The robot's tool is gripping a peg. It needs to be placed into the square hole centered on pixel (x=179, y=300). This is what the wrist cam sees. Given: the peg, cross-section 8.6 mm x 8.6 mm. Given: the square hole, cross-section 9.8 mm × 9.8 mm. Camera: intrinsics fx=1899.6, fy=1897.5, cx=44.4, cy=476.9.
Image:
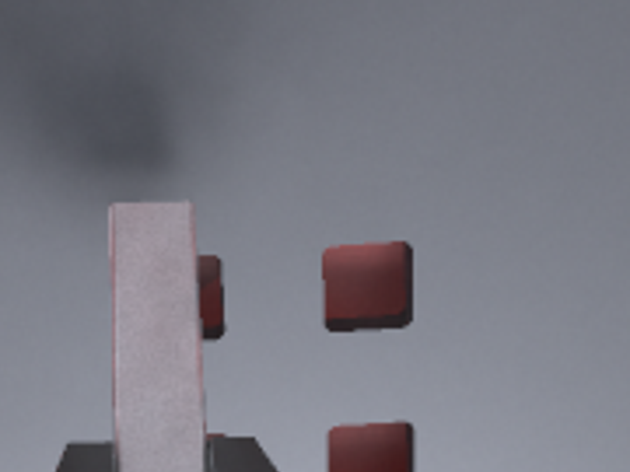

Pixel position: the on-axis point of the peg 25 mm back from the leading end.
(158, 433)
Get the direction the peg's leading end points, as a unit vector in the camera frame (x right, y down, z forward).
[0.00, -0.87, 0.49]
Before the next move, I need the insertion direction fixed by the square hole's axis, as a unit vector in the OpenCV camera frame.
[0.02, -0.34, 0.94]
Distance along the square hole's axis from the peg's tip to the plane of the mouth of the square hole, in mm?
Unclear from nearly end-on: probably 3 to 25 mm. A look from the side would help.
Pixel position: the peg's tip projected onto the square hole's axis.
(183, 325)
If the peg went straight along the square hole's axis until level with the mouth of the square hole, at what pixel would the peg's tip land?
(148, 203)
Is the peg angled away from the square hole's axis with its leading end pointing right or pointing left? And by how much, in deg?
Left, 1°
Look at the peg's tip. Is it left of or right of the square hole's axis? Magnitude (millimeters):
Left, 3.6 mm
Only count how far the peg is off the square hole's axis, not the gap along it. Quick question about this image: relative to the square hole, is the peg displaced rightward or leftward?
It's displaced leftward.
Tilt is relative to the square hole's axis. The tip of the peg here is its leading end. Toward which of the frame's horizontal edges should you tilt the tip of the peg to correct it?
Toward the bottom edge
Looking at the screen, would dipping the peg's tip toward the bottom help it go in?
Yes
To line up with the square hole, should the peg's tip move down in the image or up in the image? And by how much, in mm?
Down, 10.8 mm
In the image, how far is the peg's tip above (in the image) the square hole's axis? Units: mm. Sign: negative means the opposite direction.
10.8
